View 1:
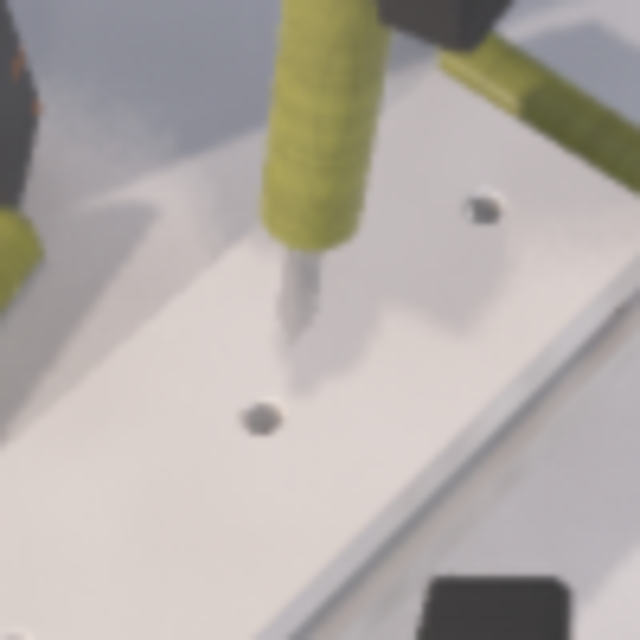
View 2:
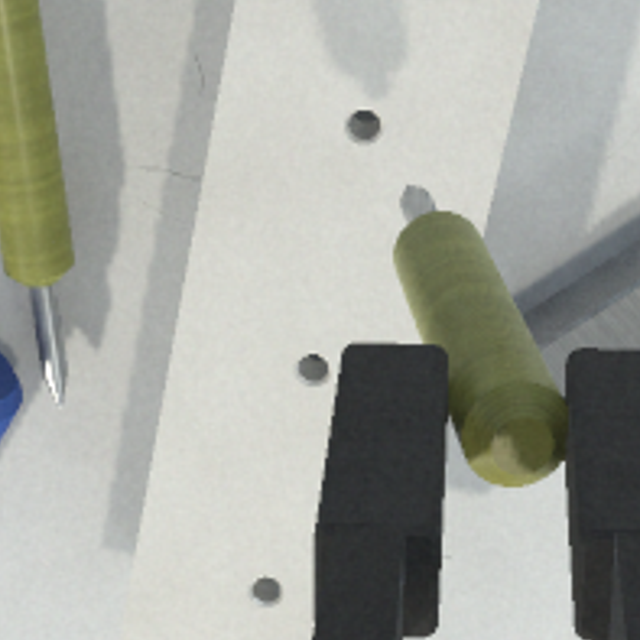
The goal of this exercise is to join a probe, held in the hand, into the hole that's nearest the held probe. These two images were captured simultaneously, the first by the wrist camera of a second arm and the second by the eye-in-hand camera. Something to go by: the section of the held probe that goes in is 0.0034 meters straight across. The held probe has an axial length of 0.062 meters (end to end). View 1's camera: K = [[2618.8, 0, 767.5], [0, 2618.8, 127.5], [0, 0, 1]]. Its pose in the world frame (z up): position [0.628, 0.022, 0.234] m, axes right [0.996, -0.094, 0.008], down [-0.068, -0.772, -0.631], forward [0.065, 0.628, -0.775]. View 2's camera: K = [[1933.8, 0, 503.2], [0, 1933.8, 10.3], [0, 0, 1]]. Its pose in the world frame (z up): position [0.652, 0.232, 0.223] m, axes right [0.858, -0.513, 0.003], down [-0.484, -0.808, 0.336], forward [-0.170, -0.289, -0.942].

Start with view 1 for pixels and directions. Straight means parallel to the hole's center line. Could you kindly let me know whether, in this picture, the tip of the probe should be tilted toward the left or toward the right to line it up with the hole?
The tip should be tilted toward the right.
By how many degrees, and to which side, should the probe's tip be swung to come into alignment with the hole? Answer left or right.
12 degrees, right
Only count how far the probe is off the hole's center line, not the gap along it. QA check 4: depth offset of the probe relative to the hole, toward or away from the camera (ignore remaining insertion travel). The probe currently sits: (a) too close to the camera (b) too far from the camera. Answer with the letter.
a
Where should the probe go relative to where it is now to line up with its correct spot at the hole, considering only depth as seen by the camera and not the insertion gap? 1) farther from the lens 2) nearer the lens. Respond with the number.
1
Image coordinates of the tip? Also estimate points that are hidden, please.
[291, 344]
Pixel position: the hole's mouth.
[263, 415]
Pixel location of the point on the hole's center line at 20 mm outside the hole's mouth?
[232, 296]
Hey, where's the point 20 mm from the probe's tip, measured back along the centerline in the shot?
[310, 213]
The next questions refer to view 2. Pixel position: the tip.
[408, 186]
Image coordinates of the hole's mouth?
[364, 126]
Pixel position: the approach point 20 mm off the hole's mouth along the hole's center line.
[351, 201]
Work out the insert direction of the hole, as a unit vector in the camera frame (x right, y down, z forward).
[0.00, -0.34, 0.94]
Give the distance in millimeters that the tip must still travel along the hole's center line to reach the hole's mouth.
16 mm
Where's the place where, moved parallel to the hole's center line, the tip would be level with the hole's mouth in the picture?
[415, 127]
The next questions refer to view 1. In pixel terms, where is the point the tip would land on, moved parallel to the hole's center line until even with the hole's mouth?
[314, 438]
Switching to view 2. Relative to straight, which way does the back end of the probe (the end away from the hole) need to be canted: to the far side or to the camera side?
Far side
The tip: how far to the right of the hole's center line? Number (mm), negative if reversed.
6
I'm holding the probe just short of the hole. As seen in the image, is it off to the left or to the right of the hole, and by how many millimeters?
To the right, 6 mm
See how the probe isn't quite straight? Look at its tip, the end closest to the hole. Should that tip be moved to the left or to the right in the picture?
Right
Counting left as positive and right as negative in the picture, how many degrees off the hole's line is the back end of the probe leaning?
-10°
